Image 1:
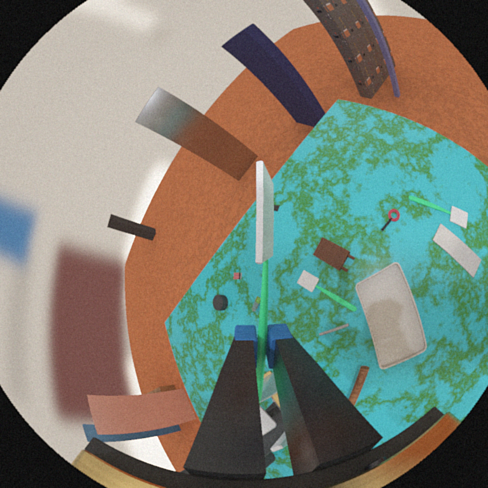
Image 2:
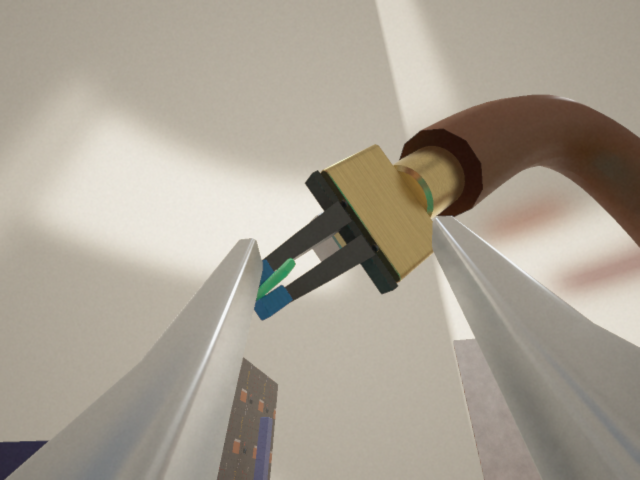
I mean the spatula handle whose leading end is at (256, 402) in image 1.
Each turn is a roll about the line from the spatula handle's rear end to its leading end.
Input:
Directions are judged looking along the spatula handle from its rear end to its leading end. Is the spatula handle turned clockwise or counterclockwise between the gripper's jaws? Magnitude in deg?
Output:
17 deg clockwise
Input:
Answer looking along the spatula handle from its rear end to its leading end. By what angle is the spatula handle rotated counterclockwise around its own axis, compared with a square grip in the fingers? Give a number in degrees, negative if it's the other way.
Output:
-17
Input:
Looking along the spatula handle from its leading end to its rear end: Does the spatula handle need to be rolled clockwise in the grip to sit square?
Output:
Yes
